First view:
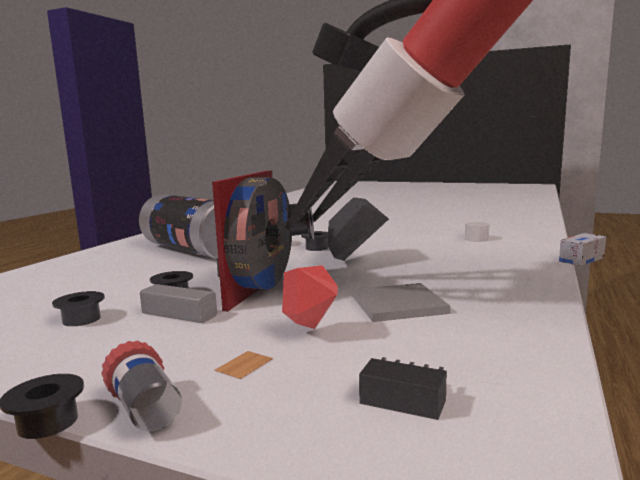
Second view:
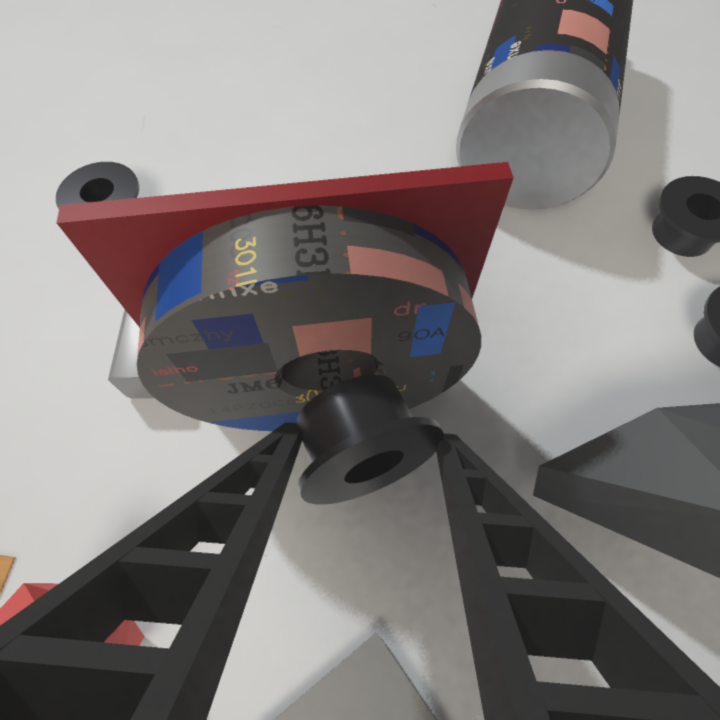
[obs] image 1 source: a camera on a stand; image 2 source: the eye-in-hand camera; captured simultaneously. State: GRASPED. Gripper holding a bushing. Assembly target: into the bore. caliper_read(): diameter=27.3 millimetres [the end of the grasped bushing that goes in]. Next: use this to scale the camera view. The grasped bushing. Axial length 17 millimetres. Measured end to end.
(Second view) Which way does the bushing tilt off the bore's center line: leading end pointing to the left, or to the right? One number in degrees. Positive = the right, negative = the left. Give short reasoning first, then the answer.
Leading end at (347, 407)
10 mm back along its center line: (362, 440)
If it were straight, that would be at (351, 444)
The difference has a component of 10.9 px to the right
At about 4.07 px/mm, that's 10.9 / 4.07 = 2.7 mm
Its tail end leans asin(2.7 / 10) = 16° that way, so its leading end points to the left
=> -16
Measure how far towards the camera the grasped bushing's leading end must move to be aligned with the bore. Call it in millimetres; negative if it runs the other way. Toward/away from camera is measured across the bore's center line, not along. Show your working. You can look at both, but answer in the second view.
The second view: leading end at (347, 407), bore at (331, 376)
The first view: leading end at (290, 220), bore at (273, 235)
Let g be the gap along the axis, d the offset away from the second view's camera, and s the offset to the right in the second view
s ≈ 3.5 mm
In the second view it looks 8.2 mm out along the axis: 0.9 g + 0.43 d - 0.01 s = 8.2
In the first view it looks -13.6 mm across the axis (down is positive): 0.98 d - 0.22 s = -13.6
Solving: g = 15.4 mm, d = -13.1 mm
=> -13.1
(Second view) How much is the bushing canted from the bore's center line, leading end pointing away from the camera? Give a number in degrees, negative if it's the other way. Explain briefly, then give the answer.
Leading end at (347, 407)
10 mm back along its center line: (362, 440)
If it were straight, that would be at (351, 444)
The difference has a component of 1.2 px nearer to the camera
At about 1.24 px/mm, that's 1.2 / 1.24 = 1.0 mm
Its tail end leans asin(1.0 / 10) = 6° that way, so its leading end points further from the camera
=> 6
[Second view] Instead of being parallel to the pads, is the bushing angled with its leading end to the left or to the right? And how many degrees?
27° left
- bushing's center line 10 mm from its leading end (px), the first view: (302, 218)
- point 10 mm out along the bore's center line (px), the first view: (284, 235)
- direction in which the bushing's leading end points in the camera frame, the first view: [-0.99, 0.11, 0.07]
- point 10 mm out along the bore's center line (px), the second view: (334, 408)
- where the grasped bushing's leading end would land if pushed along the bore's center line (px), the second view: (341, 354)
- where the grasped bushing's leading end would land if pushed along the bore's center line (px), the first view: (274, 219)
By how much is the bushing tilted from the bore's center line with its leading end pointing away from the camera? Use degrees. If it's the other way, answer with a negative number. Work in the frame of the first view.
-14
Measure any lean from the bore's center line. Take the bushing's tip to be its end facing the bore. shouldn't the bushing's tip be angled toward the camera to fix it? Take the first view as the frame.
no
